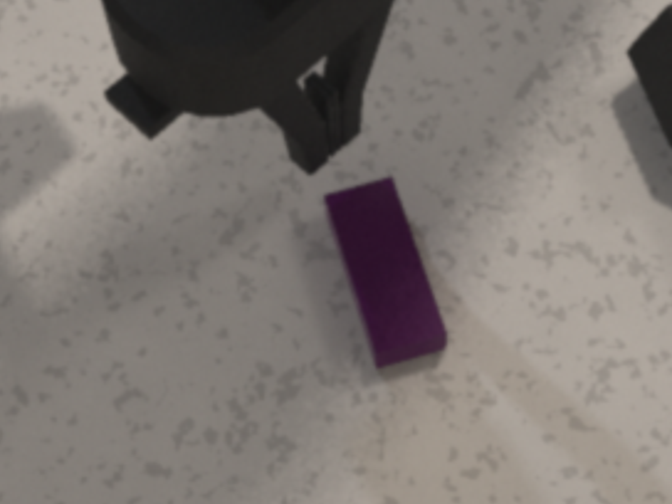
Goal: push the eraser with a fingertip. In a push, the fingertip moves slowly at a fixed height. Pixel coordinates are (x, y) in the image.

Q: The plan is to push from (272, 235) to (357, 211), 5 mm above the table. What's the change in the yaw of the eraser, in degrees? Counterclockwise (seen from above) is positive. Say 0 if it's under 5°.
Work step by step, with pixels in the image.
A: In the image, it goes mostly right.
The center of mass is at (384, 271).
The push's line passes above the center of mass.
Pushing right, above the center of mass, turns it clockwise.
Answer: -31
